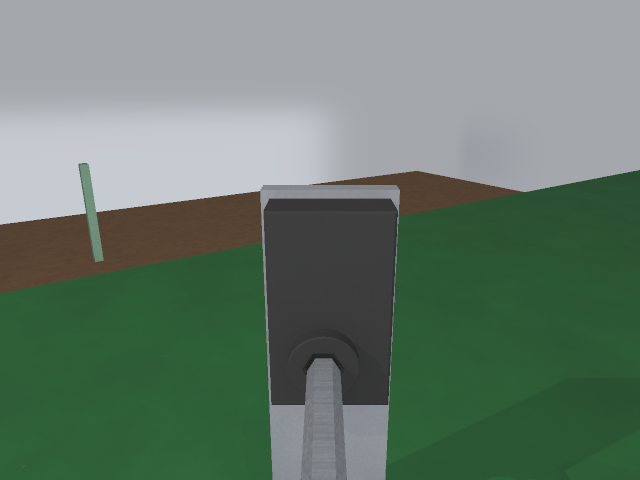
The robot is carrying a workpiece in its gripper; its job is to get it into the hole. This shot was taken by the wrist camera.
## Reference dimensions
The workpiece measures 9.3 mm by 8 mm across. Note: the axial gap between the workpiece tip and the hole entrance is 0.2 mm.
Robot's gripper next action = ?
It's lined up and straight, so guide it straight in.
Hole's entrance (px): (323, 369)
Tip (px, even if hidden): (323, 370)
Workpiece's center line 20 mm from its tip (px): (323, 417)
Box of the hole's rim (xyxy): [306, 355, 340, 383]
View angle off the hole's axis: 33°
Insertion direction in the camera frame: [0.00, -0.31, 0.95]
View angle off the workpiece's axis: 33°
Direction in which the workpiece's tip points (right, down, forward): [0.00, -0.31, 0.95]
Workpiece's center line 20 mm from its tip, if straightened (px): (323, 417)
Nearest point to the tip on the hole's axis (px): (323, 370)
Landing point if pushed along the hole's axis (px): (323, 369)
